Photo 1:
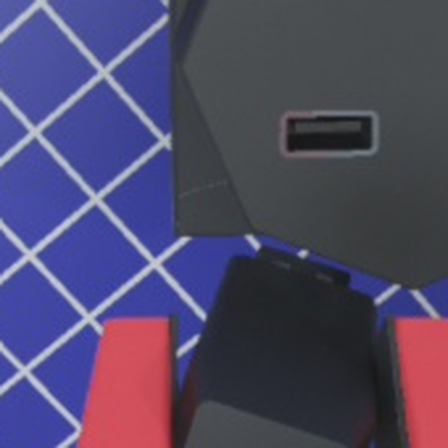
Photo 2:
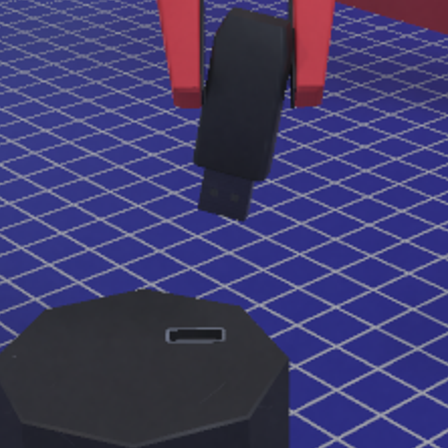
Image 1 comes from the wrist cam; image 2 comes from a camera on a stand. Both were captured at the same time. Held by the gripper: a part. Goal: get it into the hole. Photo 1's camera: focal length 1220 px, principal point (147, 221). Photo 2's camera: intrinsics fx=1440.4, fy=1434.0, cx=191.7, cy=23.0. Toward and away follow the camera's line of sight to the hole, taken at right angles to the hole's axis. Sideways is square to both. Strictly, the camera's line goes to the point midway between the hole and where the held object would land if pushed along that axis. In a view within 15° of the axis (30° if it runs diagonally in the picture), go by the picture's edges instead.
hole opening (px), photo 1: (329, 133)
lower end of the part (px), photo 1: (300, 273)
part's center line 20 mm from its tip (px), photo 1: (289, 329)
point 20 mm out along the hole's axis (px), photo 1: (351, 167)
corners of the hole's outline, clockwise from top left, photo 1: (285, 117), (373, 115), (372, 150), (285, 152)
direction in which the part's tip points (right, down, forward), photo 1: [0.18, -0.28, 0.94]
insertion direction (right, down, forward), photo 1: [0.00, -0.28, 0.96]
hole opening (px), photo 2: (195, 335)
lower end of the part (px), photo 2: (222, 212)
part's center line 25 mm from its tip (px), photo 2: (240, 118)
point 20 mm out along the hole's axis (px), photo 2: (193, 260)
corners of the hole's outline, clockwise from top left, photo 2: (169, 330), (221, 329), (222, 340), (169, 341)
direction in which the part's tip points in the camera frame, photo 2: [-0.16, 0.94, 0.31]
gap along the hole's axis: 26.6 mm
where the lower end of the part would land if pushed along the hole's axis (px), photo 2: (224, 309)
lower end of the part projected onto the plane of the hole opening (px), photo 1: (278, 215)

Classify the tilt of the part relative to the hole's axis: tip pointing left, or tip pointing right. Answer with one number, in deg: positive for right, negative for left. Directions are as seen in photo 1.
9

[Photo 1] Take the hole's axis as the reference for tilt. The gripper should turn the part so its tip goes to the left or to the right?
So the tip goes to the left.

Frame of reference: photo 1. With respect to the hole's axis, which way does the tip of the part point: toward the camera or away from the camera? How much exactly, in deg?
5° away

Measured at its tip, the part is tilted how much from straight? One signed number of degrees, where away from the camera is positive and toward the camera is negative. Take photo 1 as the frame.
+5°

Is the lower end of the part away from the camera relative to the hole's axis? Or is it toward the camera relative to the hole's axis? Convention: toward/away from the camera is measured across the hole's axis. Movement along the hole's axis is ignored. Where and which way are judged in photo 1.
away

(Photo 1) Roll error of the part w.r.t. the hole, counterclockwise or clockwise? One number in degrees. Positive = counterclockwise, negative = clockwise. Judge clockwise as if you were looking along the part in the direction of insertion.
-17

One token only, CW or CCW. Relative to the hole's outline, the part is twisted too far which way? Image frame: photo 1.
CW

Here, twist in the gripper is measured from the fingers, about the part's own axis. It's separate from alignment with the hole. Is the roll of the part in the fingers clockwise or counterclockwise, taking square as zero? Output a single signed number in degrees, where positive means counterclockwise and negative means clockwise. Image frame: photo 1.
-15
